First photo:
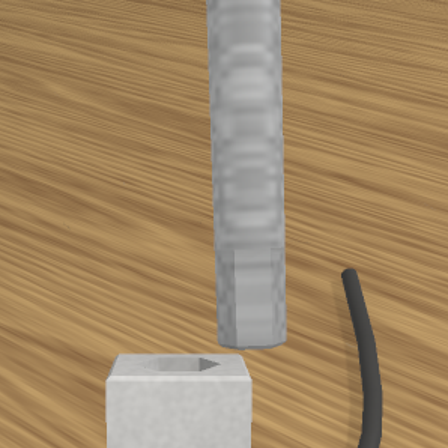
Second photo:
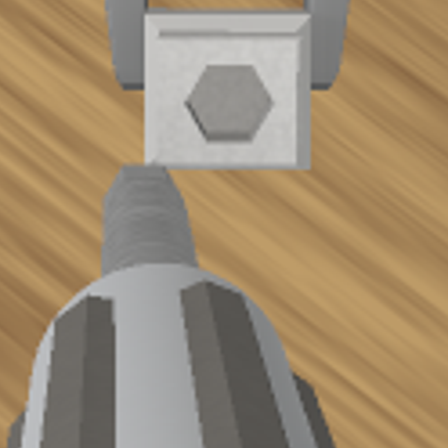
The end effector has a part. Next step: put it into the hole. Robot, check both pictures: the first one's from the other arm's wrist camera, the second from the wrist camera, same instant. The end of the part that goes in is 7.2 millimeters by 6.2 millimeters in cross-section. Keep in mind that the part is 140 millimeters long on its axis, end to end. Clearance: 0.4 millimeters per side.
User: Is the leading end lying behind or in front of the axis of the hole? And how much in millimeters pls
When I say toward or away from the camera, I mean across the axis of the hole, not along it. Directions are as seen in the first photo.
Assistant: Behind, 9 mm
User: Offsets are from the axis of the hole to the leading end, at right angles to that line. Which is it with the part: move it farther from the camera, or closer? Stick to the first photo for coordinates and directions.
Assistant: Move it closer to the camera, 9 mm.
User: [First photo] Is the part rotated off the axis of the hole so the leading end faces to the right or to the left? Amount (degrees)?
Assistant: Right, 2°
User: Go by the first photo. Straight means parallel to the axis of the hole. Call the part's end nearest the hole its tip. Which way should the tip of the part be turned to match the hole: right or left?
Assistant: Left
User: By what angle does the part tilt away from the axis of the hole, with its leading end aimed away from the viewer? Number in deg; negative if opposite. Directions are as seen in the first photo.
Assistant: -2
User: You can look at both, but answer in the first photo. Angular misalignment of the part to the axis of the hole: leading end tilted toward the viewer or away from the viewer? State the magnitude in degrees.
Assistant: Toward, 2°
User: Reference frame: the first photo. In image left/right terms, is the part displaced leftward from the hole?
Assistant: No
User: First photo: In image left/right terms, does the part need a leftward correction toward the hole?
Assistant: Yes
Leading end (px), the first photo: (252, 345)
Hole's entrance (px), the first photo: (178, 363)
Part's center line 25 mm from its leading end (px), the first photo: (245, 94)
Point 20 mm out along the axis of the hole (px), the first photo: (178, 143)
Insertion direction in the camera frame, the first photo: [0.00, 0.98, 0.20]
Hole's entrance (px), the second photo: (229, 103)
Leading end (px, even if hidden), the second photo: (143, 197)
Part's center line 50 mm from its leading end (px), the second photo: (155, 330)
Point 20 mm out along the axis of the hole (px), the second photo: (233, 127)
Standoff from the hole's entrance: 0 mm
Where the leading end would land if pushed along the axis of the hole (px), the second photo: (143, 197)
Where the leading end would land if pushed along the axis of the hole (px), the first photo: (252, 348)
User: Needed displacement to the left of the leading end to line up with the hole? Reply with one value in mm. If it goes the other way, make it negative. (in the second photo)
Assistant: -8
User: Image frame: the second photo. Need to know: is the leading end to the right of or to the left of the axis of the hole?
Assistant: Left
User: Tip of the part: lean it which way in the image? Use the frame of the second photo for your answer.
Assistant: Right
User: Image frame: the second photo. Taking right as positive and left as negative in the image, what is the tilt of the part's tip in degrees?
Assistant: -2°
